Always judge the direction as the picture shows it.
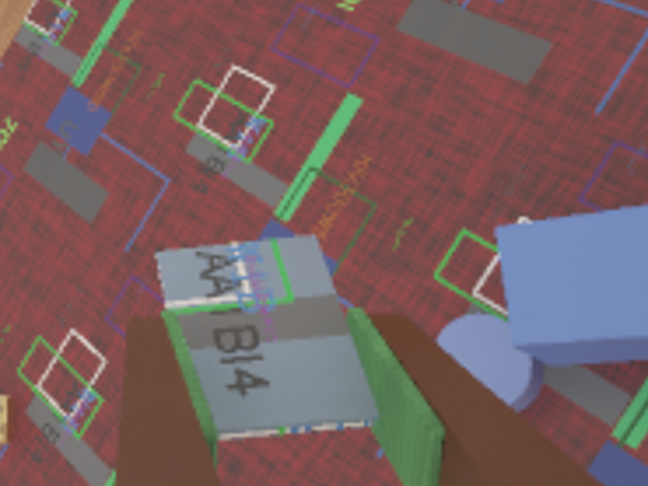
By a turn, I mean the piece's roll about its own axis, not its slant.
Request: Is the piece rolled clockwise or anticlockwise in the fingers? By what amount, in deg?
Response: 8 degrees anticlockwise
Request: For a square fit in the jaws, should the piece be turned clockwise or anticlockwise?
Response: Clockwise
